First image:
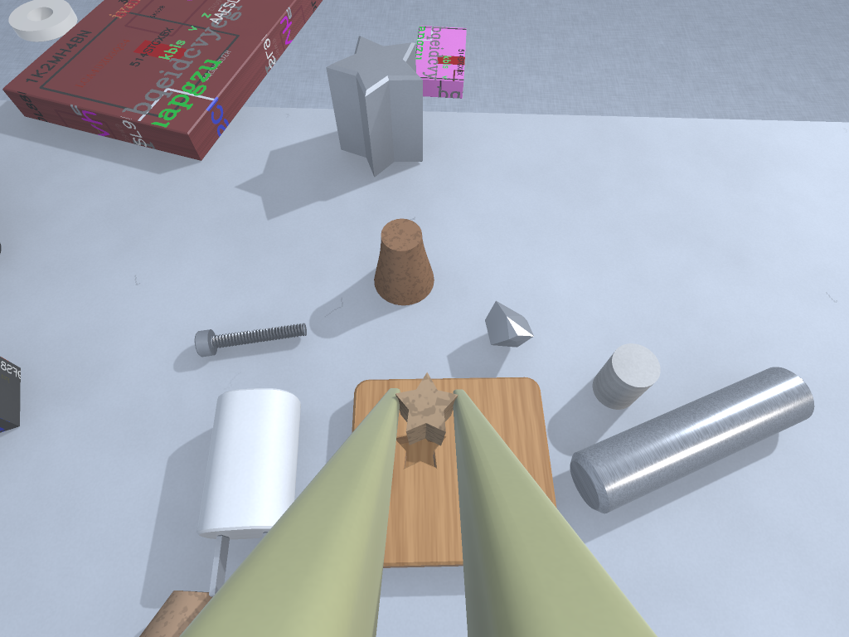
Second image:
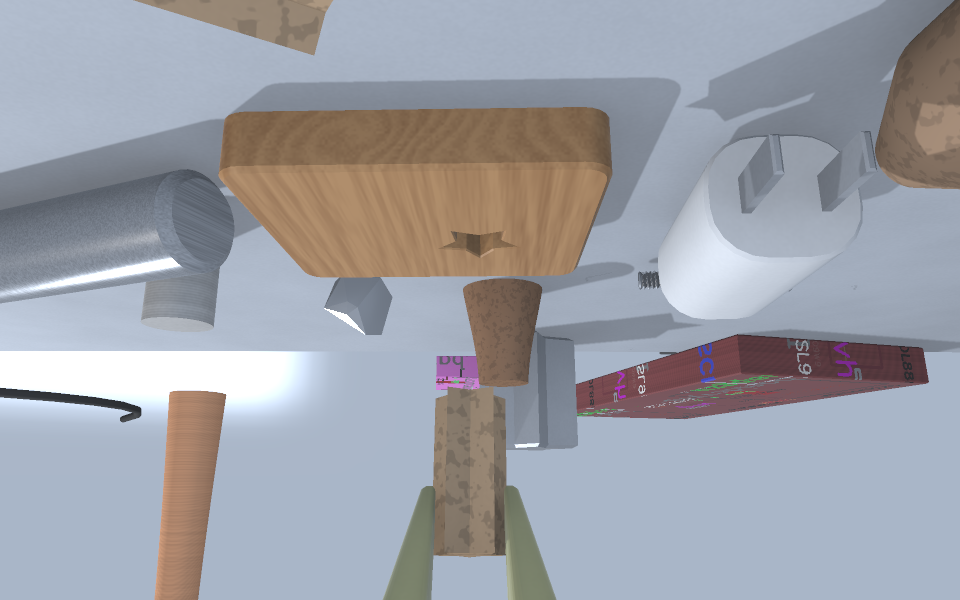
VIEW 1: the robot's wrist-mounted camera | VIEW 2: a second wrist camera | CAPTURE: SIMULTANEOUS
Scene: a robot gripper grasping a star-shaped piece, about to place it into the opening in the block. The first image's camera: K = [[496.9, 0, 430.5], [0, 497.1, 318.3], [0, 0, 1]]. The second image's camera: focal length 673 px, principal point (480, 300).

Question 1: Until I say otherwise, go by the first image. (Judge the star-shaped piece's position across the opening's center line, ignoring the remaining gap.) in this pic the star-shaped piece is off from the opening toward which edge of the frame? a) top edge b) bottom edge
b

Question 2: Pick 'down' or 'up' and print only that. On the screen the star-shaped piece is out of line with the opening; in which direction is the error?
down

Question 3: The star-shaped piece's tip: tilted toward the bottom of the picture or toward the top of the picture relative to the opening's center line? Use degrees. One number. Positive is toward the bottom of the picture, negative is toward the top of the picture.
-9

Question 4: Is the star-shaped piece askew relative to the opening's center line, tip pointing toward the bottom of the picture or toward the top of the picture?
up

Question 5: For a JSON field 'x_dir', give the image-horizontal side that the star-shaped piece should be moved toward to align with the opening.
left

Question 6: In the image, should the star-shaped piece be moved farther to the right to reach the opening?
No

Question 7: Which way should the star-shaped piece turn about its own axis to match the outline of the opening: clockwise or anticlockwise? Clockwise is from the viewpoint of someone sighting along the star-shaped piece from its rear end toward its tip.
anticlockwise
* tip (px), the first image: (425, 423)
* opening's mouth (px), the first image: (419, 445)
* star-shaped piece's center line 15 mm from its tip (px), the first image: (426, 414)
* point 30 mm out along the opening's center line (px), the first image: (419, 415)
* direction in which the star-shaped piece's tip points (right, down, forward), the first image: [-0.02, 0.34, 0.94]
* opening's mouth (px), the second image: (479, 243)
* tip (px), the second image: (470, 395)
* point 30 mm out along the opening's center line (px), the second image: (479, 393)
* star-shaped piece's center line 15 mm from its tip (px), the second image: (469, 477)
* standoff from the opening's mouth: 30.7 mm
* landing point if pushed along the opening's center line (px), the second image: (470, 239)
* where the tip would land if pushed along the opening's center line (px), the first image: (425, 453)
